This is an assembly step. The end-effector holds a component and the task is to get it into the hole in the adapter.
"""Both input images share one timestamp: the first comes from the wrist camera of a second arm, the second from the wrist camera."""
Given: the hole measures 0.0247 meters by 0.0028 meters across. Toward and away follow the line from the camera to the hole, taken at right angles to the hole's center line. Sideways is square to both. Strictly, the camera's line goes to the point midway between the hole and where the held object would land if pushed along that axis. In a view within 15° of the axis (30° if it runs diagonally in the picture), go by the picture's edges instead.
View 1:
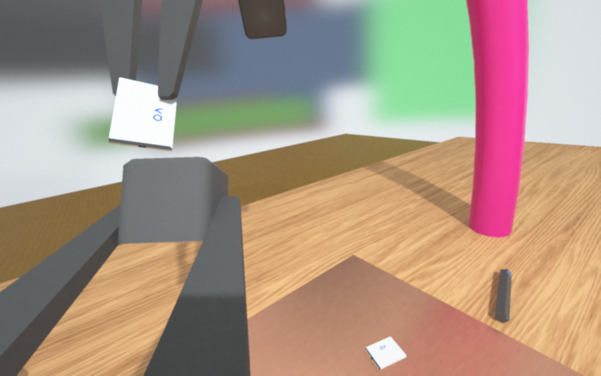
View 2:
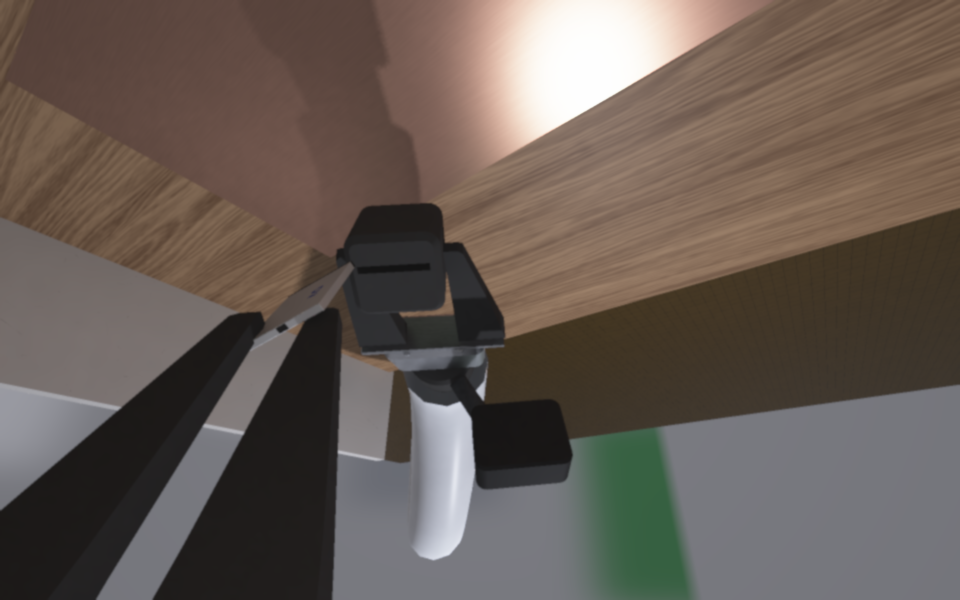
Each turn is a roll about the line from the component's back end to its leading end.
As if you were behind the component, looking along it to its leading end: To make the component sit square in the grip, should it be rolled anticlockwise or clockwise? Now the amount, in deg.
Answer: 27° clockwise
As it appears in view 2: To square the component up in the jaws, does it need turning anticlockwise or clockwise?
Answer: clockwise
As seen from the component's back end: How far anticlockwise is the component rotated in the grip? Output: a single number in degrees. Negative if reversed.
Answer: +27
